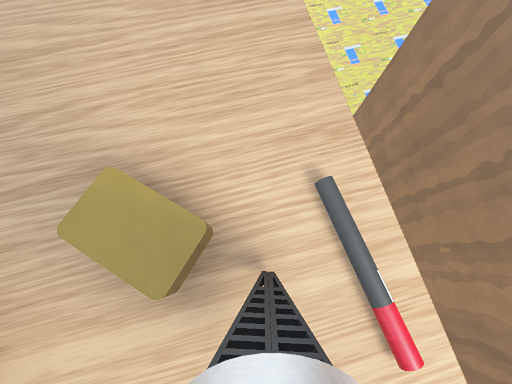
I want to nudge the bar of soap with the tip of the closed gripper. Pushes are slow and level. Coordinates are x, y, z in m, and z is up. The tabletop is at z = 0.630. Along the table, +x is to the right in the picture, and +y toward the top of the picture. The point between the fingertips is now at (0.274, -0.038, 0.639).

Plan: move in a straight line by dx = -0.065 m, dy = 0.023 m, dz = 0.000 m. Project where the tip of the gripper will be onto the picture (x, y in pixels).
(182, 244)

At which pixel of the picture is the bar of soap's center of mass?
(140, 230)

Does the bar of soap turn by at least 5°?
No.
